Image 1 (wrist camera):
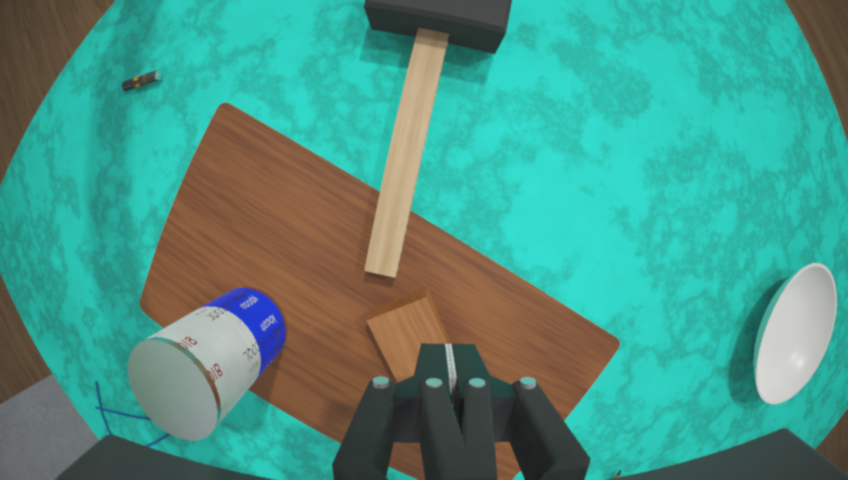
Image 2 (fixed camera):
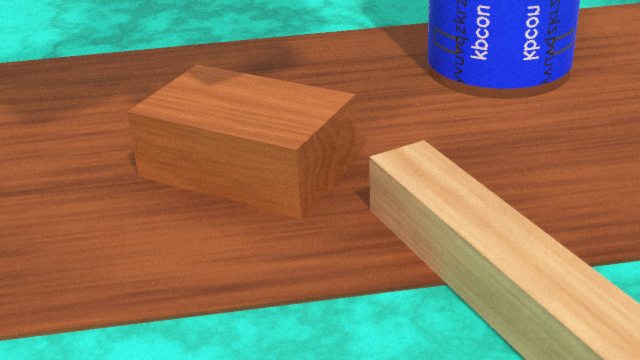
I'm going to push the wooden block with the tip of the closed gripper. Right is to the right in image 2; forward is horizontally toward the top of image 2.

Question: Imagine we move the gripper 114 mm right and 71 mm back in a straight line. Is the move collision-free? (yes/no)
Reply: yes
